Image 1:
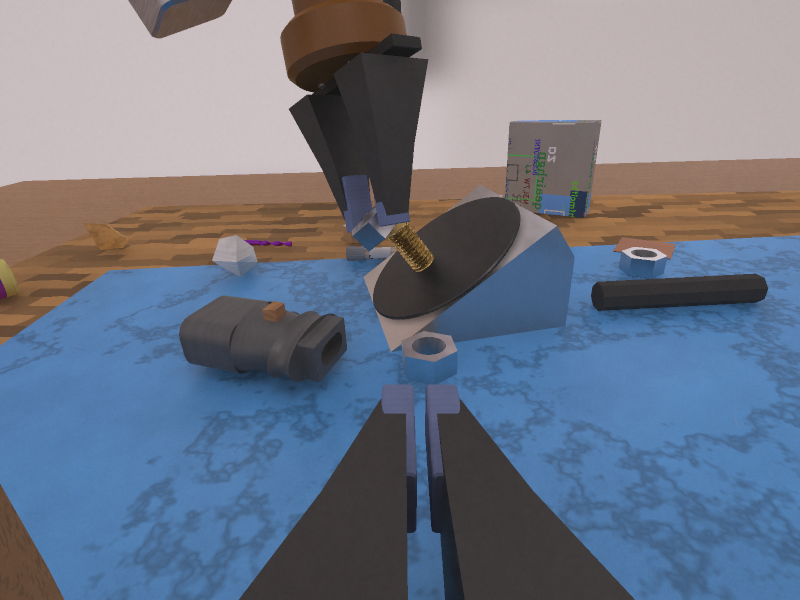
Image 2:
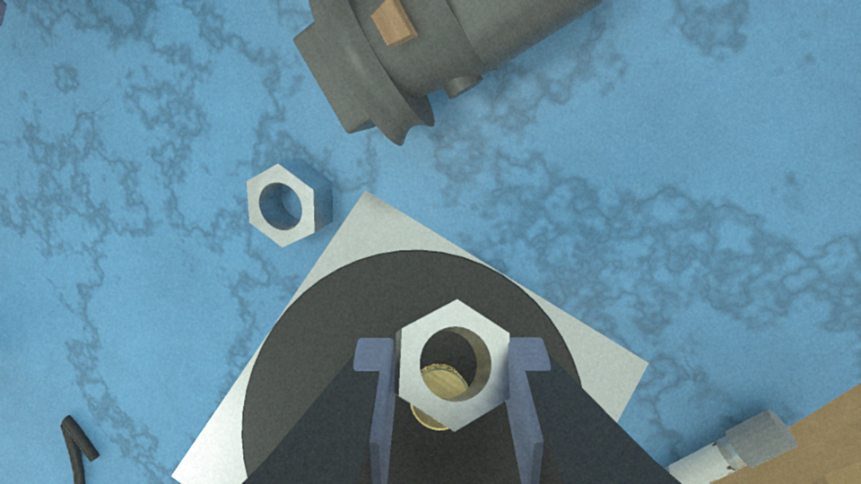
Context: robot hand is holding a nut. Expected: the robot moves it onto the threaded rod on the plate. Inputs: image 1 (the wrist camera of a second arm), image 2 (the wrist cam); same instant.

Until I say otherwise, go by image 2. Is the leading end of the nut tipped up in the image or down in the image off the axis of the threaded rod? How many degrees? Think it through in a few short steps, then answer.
Leading end at (444, 363)
10 mm back along its center line: (452, 363)
If it were straight, that would be at (445, 365)
The difference has a component of 1.8 px up in the image
At about 4.34 px/mm, that's 1.8 / 4.34 = 0.4 mm
Its rear end leans asin(0.4 / 10) = 2° that way, so its leading end points down in the image
=> 2° down
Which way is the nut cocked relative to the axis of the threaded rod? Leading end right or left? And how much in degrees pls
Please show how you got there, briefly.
Leading end at (444, 363)
10 mm back along its center line: (452, 363)
If it were straight, that would be at (445, 365)
The difference has a component of 7.1 px right
At about 4.23 px/mm, that's 7.1 / 4.23 = 1.7 mm
Its rear end leans asin(1.7 / 10) = 10° that way, so its leading end points left
=> 10° left
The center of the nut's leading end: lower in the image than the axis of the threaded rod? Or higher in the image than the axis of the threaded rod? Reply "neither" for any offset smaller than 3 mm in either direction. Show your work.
Leading end at (444, 363), threaded rod at (439, 398)
Gap along the axis ≈ 3.1 mm
Pushed straight on, it lands at (444, 363)
Its miss has a component of 35.5 px up in the image
Scale that way ≈ 3.99 px/mm
Offset = 35.5 / 3.99 = 8.9 mm
=> higher
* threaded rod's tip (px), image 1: (395, 227)
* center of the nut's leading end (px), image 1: (383, 233)
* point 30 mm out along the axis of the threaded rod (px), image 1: (365, 188)
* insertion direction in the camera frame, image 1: [0.58, 0.68, 0.45]
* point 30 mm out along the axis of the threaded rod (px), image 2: (441, 414)
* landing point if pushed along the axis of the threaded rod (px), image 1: (386, 237)
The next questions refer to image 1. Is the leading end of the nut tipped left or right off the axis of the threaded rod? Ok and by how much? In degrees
7° right
